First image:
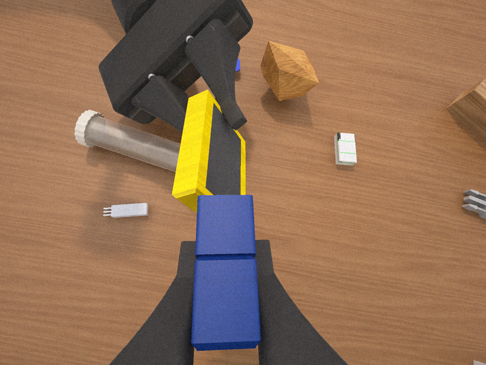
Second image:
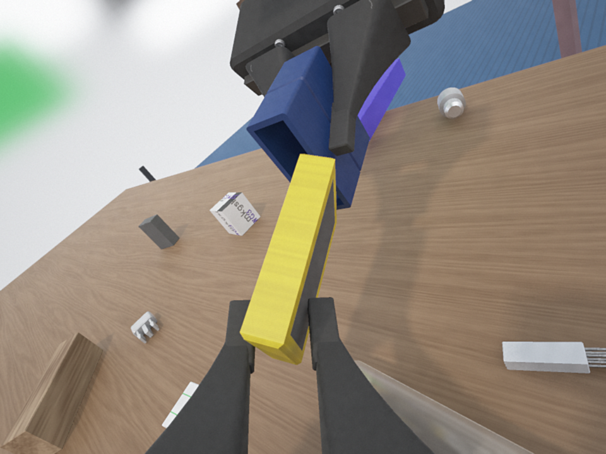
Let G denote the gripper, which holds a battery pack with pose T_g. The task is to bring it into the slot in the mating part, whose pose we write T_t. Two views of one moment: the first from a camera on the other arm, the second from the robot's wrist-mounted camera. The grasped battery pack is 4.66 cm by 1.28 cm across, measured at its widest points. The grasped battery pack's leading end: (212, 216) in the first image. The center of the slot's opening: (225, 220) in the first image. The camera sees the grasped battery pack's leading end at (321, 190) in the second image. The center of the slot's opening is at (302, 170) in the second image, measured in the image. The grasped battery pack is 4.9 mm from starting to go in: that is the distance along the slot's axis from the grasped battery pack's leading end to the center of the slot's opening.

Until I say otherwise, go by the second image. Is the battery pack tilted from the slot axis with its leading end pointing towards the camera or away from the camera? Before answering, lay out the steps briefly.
Leading end at (321, 190)
50 mm back along its center line: (288, 305)
If it were straight, that would be at (283, 299)
The difference has a component of 5.4 px away from the camera
At about 0.97 px/mm, that's 5.4 / 0.97 = 5.6 mm
Its rear end leans asin(5.6 / 50) = 6° that way, so its leading end points towards the camera
So: Towards
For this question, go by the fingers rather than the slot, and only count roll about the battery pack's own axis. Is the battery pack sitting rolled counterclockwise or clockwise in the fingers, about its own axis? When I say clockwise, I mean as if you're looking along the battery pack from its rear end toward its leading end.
Counterclockwise
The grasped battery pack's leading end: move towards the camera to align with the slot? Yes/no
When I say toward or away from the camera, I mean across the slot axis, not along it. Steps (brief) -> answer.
The second image: leading end at (321, 190), slot at (302, 170)
The first image: leading end at (212, 216), slot at (225, 220)
Let g be the gap along the axis, d the offset away from the second image's camera, and s the offset to the right in the second image
s ≈ 10.5 mm
In the second image it looks 4.3 mm out along the axis: 0.76 g + 0.65 d - 0.03 s = 4.3
In the first image it looks 1.7 mm out along the axis: 0.94 g - 0.23 d - 0.24 s = 1.7
Solving: g = 4.8 mm, d = 1.4 mm
So: Yes
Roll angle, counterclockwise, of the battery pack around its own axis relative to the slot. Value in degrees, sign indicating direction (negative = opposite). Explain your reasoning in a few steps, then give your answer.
Across its leading end, its midline runs from (310, 188) to (333, 192)
Matched to the slot, that would run from (312, 191) to (331, 188)
So it's rolled about 30° clockwise
So: -30
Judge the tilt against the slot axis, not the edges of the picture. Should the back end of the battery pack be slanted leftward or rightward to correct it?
It should be slanted leftward.
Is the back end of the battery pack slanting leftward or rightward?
It slants rightward.
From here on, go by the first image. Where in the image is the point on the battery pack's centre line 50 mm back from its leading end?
(218, 140)
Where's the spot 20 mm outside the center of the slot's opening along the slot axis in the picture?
(225, 180)
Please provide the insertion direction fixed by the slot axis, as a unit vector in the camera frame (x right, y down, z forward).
[0.03, 0.89, -0.46]
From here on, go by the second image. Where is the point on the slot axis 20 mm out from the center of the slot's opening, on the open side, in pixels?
(287, 207)
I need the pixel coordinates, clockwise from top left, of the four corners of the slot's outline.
(253, 131), (283, 120), (344, 204), (317, 209)
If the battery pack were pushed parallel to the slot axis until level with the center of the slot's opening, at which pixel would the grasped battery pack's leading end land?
(324, 181)
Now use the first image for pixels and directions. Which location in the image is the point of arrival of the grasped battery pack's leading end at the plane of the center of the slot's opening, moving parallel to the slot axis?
(212, 226)
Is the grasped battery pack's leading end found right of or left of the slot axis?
Left
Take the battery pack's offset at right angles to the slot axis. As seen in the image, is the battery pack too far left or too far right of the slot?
Too far left
